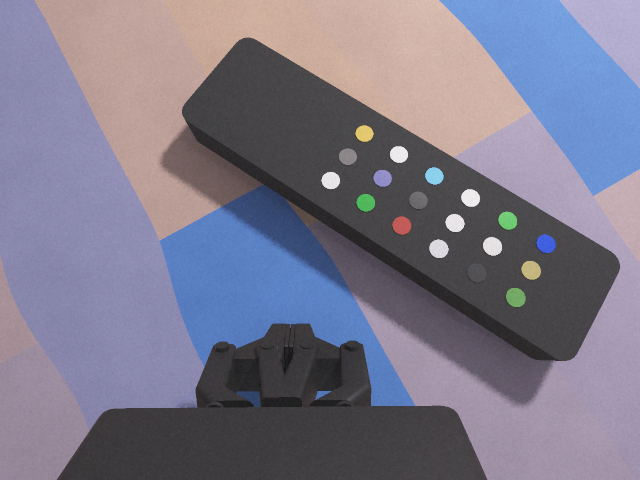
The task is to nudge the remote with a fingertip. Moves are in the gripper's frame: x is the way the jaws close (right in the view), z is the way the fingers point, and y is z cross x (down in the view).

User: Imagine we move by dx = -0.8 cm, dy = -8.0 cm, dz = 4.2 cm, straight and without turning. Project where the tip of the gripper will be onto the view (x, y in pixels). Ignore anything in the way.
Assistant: (273, 116)

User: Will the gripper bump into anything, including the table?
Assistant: Yes
